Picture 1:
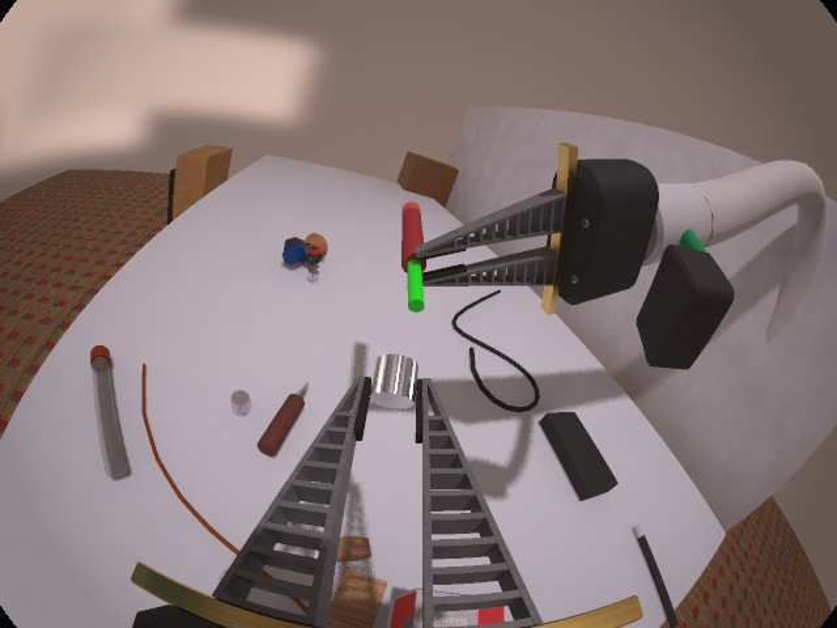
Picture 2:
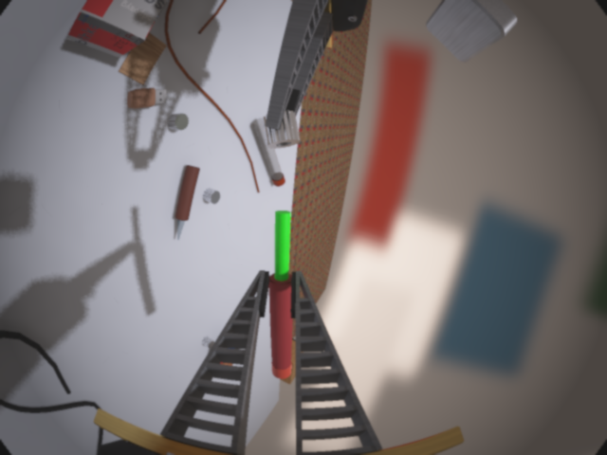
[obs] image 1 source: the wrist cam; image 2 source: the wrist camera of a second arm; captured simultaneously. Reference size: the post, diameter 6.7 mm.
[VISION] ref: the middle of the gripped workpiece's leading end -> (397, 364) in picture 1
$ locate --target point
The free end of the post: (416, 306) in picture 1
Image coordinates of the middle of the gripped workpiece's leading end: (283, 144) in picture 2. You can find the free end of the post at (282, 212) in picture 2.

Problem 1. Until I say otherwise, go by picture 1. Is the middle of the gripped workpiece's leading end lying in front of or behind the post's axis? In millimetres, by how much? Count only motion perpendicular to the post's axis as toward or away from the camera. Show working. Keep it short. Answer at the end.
Picture 1: leading end at (397, 364), post at (416, 306)
Picture 2: leading end at (283, 144), post at (282, 212)
Let g be the gap along the axis, d the offset away from picture 1's camera, and s the offset to the right in picture 1
s ≈ -7.6 mm
In picture 1 it looks 19.5 mm out along the axis: 0.62 g + 0.78 d + 0.04 s = 19.5
In picture 2 it looks 29.9 mm out along the axis: 0.97 g + 0.04 d - 0.23 s = 29.9
Solving: g = 28.9 mm, d = 2.4 mm
So: behind, 2.4 mm
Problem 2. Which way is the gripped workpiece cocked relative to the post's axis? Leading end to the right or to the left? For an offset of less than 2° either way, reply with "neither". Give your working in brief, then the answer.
Leading end at (397, 364)
10 mm back along its center line: (392, 391)
If it were straight, that would be at (396, 388)
The difference has a component of 4.2 px to the left
At about 3.1 px/mm, that's 4.2 / 3.1 = 1.4 mm
Its back end leans asin(1.4 / 10) = 8° that way, so its leading end points to the right
So: right
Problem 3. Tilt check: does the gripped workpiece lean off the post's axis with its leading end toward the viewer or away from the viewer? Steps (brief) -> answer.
Leading end at (397, 364)
10 mm back along its center line: (392, 391)
If it were straight, that would be at (396, 388)
The difference has a component of 4.4 px away from the viewer
At about 1.83 px/mm, that's 4.4 / 1.83 = 2.4 mm
Its back end leans asin(2.4 / 10) = 14° that way, so its leading end points toward the viewer
So: toward
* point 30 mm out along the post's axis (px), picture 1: (419, 362)
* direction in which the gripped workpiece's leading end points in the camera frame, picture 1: [0.10, -0.80, 0.59]
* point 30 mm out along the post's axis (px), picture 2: (285, 140)
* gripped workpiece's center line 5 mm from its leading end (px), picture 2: (281, 133)
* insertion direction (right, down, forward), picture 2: [-0.05, 0.95, 0.30]
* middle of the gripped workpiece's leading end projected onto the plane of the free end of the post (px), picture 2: (281, 207)
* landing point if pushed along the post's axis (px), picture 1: (397, 310)
